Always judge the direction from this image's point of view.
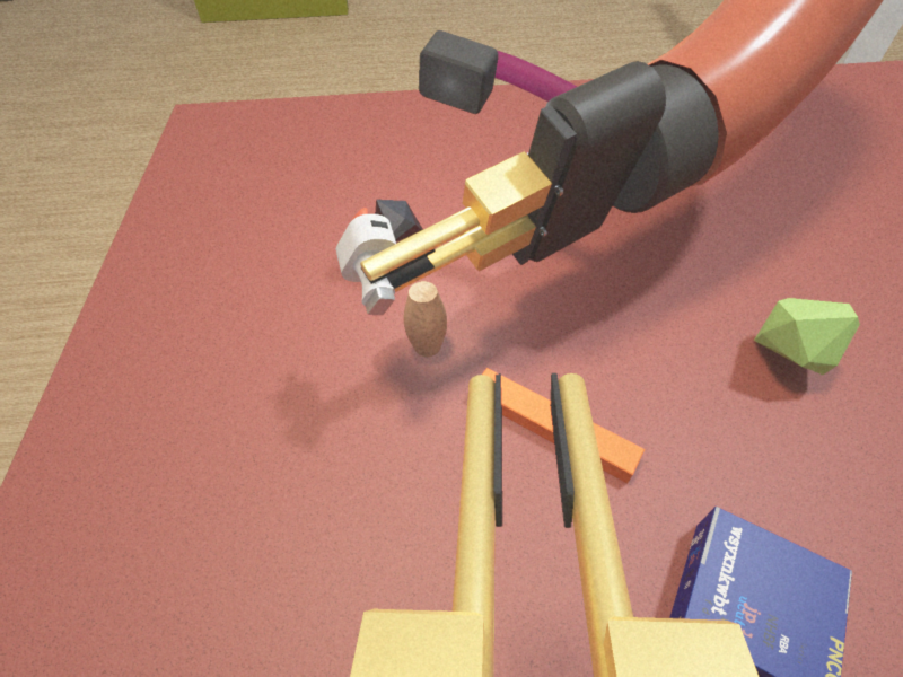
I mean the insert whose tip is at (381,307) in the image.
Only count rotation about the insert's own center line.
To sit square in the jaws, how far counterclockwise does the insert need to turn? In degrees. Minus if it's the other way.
29
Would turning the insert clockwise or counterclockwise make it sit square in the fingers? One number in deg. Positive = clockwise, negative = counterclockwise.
-29
